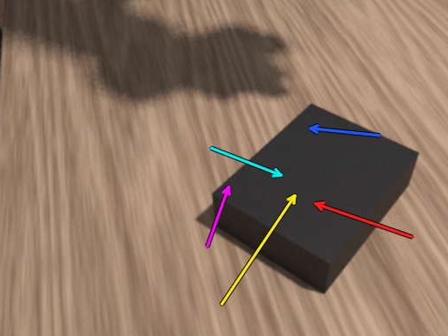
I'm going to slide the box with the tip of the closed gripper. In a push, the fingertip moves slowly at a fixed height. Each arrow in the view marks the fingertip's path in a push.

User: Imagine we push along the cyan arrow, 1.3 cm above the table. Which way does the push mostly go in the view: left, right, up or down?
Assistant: right

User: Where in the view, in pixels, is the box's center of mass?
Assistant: (317, 189)

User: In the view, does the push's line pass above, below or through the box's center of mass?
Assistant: Through it

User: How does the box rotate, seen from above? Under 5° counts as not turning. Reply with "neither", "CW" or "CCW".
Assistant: neither
